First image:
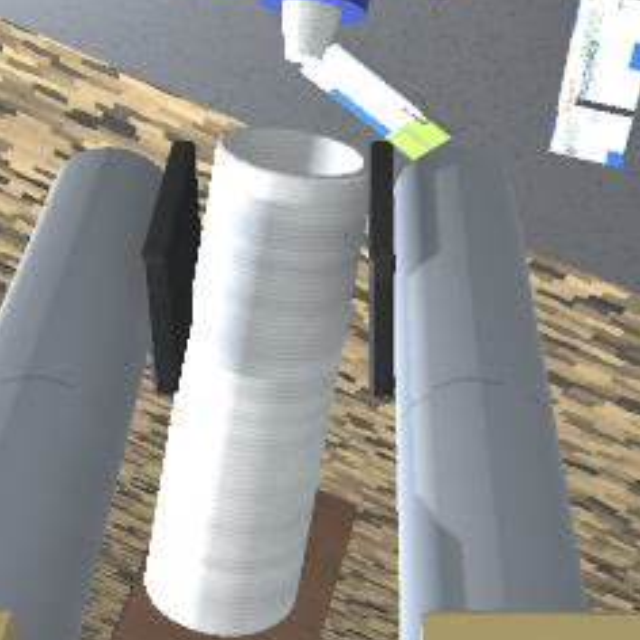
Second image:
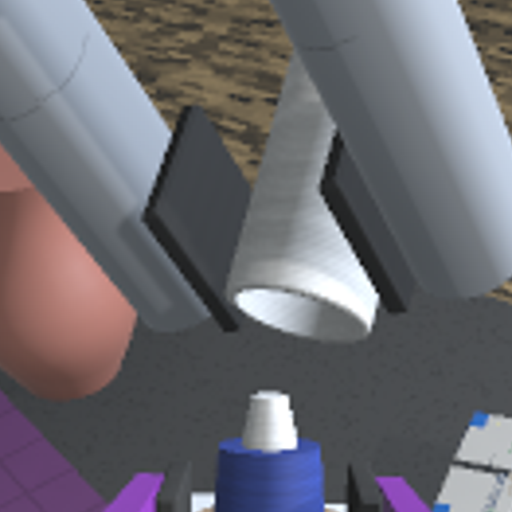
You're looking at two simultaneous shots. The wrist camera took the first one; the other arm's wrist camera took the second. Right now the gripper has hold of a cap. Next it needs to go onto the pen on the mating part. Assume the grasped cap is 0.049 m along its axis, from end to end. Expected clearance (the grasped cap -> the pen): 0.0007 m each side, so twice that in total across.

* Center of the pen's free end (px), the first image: (303, 59)
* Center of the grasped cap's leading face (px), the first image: (297, 150)
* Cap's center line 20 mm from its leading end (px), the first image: (265, 334)
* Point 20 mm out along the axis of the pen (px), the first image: (268, 266)
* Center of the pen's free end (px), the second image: (269, 395)
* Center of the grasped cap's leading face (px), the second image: (296, 315)
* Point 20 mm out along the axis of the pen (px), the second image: (271, 199)
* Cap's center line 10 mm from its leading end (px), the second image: (319, 230)
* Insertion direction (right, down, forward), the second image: [-0.01, 0.97, 0.25]
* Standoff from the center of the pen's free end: 7.9 mm
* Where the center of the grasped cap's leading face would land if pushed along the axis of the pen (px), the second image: (295, 388)
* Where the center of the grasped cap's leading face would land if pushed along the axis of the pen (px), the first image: (310, 74)

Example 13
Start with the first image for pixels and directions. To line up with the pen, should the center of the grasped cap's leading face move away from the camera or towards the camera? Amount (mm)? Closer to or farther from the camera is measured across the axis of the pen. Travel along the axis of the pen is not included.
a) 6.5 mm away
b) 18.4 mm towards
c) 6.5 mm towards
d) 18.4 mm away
c

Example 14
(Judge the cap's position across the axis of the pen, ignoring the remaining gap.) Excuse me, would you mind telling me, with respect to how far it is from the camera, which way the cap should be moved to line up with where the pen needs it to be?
Nearer the camera

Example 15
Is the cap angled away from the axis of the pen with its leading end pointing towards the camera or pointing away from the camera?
Towards

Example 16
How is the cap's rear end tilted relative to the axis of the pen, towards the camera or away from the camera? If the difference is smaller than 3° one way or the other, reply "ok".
Away

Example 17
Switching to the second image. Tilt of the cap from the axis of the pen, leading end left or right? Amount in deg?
14° left

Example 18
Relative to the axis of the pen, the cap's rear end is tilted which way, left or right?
Right
